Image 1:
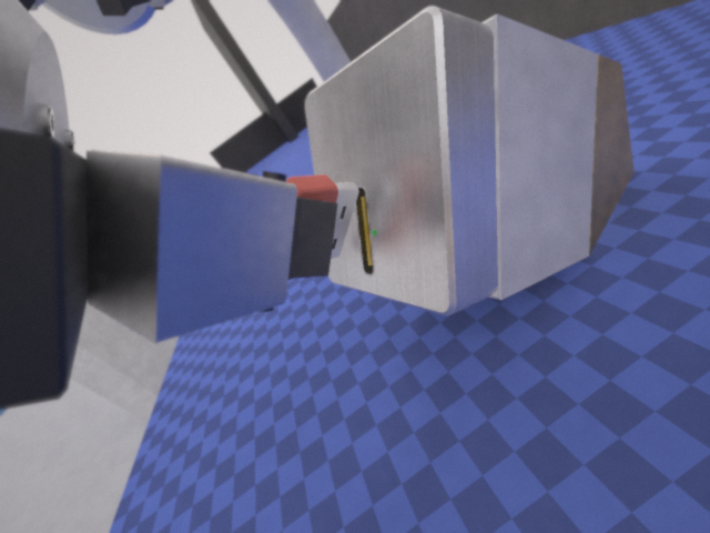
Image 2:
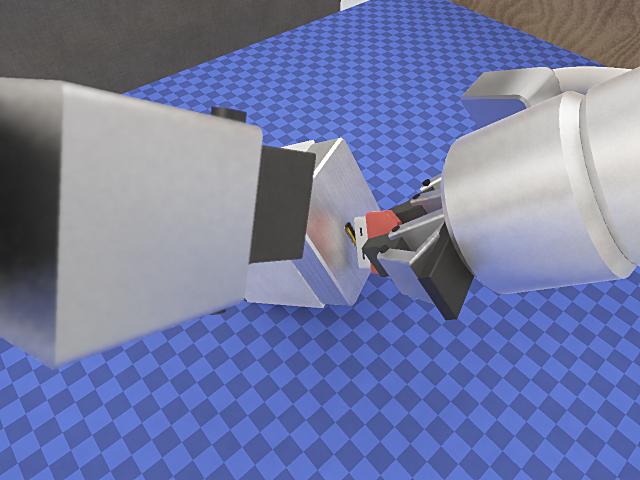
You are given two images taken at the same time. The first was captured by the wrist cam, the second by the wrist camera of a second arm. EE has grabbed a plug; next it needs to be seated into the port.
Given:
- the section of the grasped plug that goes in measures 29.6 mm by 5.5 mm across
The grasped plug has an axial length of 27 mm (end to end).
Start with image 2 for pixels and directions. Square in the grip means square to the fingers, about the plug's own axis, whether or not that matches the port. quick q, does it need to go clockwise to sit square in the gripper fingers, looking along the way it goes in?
no
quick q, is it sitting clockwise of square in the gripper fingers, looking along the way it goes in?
yes
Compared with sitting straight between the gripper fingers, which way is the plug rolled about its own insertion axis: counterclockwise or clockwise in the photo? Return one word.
clockwise
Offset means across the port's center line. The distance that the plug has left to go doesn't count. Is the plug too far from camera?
No
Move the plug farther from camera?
Yes
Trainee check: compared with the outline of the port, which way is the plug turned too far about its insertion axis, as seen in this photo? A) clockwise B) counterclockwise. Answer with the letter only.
A
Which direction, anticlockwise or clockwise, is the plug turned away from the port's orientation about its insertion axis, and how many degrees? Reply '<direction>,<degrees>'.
clockwise,36
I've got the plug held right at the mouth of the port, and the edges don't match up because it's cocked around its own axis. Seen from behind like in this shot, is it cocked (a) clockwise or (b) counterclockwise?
a
